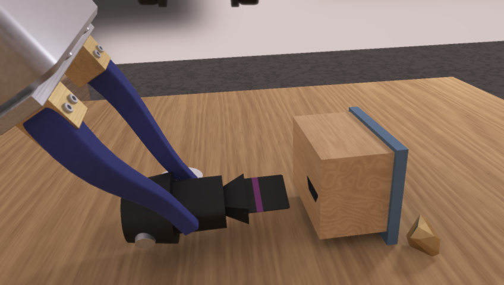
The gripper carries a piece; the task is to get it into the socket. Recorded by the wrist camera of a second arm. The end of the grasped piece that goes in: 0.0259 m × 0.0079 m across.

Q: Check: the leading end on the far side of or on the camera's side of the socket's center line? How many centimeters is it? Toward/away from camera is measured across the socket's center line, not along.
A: Can't tell exactly from this view: somewhere between 0.00 cm and 1.20 cm to the far side. I'd look again from closer, or from another side.
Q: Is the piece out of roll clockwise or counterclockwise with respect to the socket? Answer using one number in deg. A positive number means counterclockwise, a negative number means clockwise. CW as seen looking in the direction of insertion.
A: -24
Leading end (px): (285,193)
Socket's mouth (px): (312,190)
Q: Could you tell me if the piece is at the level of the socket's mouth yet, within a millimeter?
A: No
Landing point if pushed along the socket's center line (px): (311,191)
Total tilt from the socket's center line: 1 degree
